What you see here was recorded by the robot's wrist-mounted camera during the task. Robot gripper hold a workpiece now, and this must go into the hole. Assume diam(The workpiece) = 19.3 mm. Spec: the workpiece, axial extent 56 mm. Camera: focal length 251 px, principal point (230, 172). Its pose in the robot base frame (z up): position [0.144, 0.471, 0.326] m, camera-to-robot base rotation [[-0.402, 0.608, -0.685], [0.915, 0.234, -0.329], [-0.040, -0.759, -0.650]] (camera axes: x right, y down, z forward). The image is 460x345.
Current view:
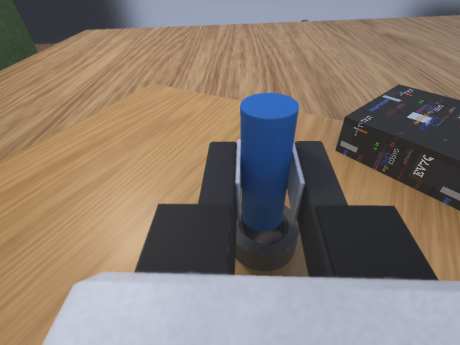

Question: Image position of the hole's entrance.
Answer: (263, 223)

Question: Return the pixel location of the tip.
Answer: (262, 214)

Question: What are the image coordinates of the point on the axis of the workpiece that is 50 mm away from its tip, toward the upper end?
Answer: (268, 120)

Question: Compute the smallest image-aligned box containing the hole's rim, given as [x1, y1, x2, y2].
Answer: [242, 207, 284, 241]

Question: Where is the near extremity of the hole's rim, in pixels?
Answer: (262, 241)

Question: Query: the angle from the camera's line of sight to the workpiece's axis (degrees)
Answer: 40°

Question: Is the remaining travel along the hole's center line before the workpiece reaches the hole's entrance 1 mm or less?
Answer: no

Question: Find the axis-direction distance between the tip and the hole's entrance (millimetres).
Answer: 5 mm

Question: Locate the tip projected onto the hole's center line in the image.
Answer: (263, 216)

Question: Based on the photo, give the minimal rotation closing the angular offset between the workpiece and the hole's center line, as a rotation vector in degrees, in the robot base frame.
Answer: [0, 0, 0]

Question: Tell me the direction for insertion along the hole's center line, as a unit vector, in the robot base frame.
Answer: [0.00, 0.00, -1.00]

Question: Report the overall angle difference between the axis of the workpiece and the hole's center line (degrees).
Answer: 0°
